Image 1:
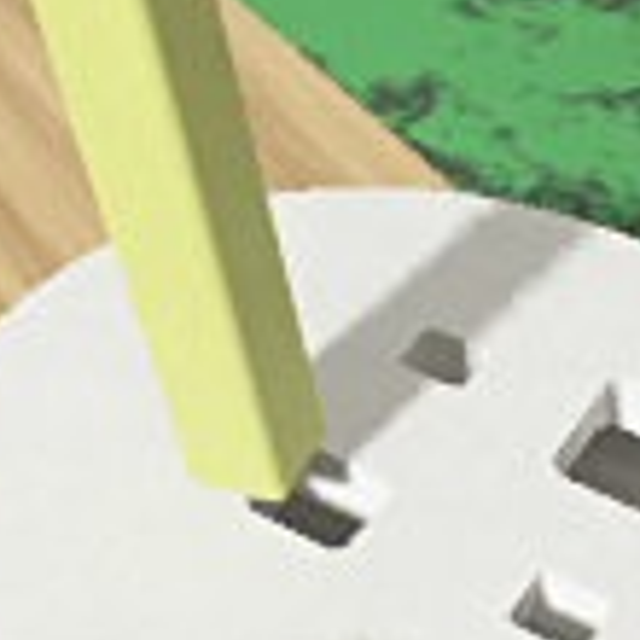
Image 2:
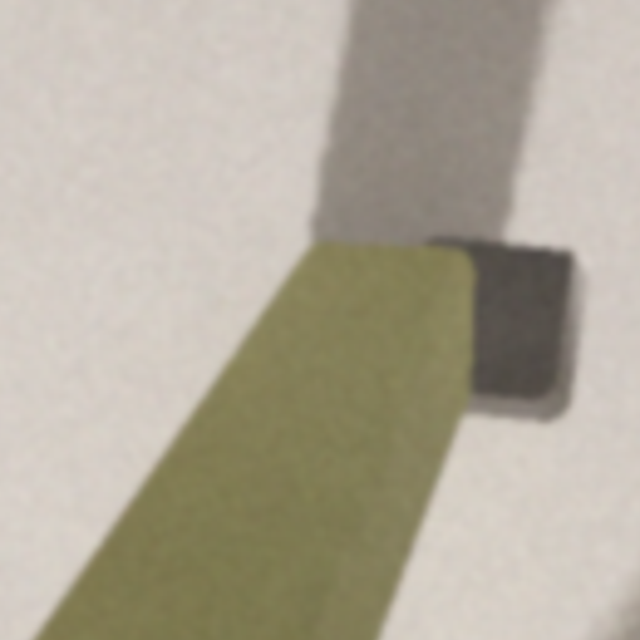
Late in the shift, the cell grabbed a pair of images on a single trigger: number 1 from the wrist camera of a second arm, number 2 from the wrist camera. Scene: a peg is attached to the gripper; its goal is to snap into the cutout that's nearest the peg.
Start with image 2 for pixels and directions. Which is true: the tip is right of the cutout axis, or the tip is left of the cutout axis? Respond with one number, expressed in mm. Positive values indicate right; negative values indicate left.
-7.7

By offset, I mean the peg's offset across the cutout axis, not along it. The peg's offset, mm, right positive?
-7.7 mm

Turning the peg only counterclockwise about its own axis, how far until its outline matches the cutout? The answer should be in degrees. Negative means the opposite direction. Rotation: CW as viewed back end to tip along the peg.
-6.0

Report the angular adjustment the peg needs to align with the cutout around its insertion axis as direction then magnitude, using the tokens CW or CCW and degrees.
CW 6.0

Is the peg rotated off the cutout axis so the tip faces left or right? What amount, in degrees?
right, 13.0°

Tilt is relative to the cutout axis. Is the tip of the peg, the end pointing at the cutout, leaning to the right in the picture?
Yes

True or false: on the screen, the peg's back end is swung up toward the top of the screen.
False

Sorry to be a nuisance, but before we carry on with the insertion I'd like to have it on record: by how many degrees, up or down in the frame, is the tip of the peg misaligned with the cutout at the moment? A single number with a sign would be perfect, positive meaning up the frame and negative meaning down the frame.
+7.3°

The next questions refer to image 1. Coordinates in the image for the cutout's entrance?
[319, 496]

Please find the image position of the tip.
[258, 455]

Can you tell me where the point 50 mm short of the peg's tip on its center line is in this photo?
[142, 57]

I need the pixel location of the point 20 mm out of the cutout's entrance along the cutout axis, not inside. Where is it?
[335, 352]

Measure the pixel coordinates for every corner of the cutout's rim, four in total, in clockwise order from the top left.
[300, 440], [398, 486], [339, 555], [239, 505]

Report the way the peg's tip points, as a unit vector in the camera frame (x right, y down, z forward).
[0.21, 0.75, 0.63]

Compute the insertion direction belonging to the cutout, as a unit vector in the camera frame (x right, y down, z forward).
[-0.05, 0.77, 0.64]

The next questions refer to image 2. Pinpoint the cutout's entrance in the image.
[493, 330]

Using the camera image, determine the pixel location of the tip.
[386, 327]

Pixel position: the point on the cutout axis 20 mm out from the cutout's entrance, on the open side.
[532, 386]

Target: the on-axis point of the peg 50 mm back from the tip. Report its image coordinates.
[233, 622]

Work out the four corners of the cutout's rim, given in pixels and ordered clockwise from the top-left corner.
[417, 232], [593, 252], [568, 425], [395, 407]

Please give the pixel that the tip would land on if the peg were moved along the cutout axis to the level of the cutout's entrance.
[384, 322]

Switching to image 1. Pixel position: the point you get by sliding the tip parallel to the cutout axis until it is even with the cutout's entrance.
[257, 468]

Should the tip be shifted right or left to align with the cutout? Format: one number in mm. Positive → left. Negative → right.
-7.0

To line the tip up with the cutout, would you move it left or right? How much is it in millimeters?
right, 7.0 mm
